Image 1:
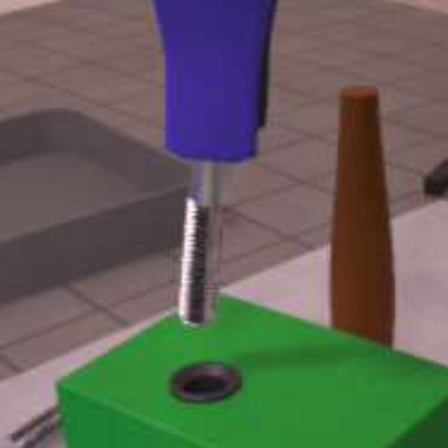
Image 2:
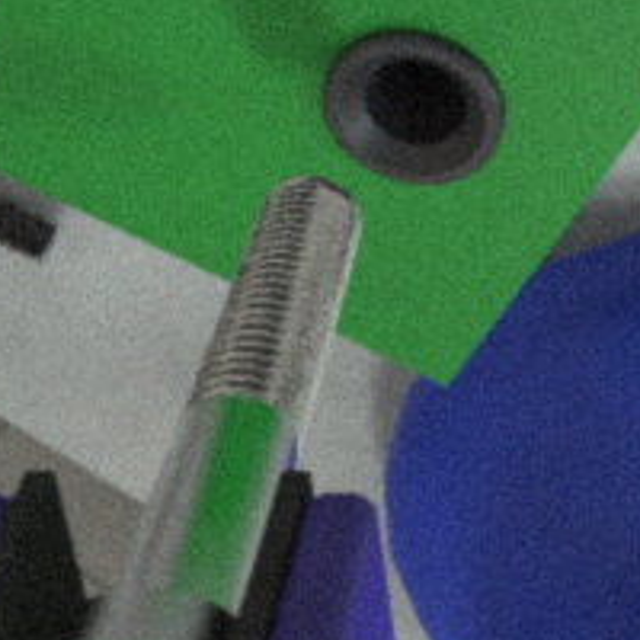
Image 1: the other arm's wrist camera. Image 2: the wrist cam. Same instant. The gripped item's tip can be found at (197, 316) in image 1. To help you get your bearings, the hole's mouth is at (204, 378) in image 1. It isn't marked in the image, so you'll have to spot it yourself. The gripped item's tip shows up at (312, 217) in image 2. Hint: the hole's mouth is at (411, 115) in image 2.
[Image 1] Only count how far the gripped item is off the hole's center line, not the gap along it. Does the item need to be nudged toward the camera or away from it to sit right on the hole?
Toward it
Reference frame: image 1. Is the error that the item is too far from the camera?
Yes
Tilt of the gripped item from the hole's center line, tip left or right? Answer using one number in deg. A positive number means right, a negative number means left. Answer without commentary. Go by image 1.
-8
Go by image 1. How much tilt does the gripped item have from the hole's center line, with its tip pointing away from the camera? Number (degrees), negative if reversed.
8
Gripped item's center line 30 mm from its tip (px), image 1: (208, 190)
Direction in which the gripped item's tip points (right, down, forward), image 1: [-0.12, 0.76, 0.63]
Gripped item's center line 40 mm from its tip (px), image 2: (195, 570)
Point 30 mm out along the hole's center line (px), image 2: (321, 375)
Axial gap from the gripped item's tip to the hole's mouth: 0.0115 m
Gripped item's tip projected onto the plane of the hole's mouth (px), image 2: (346, 129)
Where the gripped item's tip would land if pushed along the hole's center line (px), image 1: (201, 364)
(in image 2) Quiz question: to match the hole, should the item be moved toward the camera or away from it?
Toward it
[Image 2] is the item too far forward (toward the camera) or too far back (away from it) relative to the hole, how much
too far back, 3.7 mm
